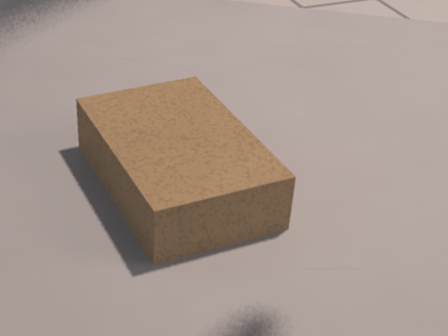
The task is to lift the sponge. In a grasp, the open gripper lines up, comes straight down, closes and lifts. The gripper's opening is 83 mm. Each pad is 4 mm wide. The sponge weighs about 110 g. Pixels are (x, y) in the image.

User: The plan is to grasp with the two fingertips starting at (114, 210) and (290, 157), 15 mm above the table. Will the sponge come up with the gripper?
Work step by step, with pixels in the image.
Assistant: Way in: clear.
The fingers overlap it by 11 mm from their tips.
Width at the pads: 59 mm
Once gripped, the pads press on it head-on.
Weight: about 110 g
Center of mass: (176, 160), 22 mm horizontally from the middle of where it's gripped
The pads can hold that.
Answer: Yes.
